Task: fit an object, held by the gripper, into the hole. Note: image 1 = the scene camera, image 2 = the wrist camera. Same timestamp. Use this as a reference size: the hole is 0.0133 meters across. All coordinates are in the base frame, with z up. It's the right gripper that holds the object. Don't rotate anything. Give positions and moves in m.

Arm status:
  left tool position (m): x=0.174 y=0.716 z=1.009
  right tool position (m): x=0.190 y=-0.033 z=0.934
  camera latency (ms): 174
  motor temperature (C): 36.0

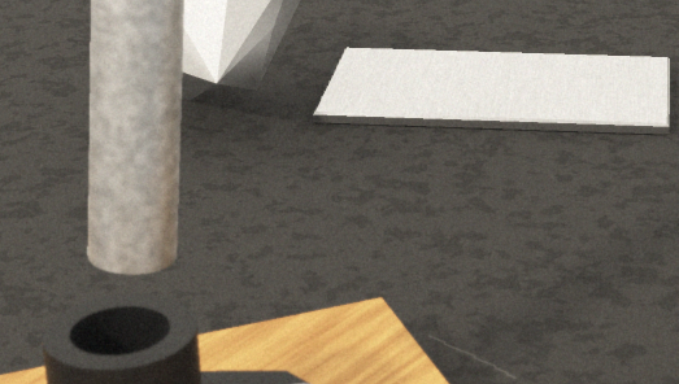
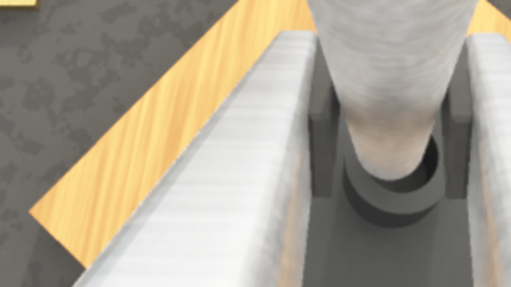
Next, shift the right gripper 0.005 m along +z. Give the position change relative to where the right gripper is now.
x=0.000 y=0.000 z=0.005
